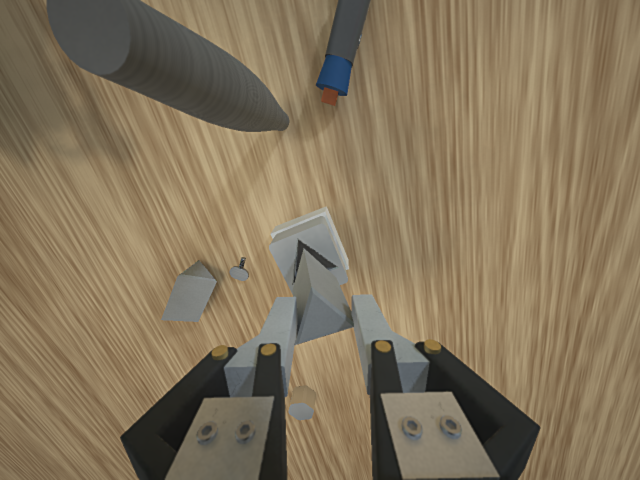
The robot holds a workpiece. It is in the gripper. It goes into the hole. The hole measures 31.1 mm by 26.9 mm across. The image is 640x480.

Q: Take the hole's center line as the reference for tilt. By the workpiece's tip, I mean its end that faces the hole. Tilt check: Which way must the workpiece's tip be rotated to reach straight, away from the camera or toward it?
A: The tip must be rotated 3° toward the camera.

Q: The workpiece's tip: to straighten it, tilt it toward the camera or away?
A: Toward, by 3°.

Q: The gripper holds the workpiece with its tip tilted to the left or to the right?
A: The tip is tilted to the left.

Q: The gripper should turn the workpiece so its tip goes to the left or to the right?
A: So the tip goes to the right.

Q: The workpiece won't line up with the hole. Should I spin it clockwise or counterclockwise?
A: Spin it 8° counterclockwise.

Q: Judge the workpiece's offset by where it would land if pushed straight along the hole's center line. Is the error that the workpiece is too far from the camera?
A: Yes

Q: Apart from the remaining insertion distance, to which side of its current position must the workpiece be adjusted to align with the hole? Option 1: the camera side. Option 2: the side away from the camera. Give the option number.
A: 1

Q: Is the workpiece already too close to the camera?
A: No

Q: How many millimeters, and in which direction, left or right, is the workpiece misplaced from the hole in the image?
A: 1.3 mm, right

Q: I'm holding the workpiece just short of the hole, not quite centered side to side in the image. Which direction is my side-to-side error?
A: Rightward.

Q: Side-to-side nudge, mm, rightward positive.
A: -1.3 mm
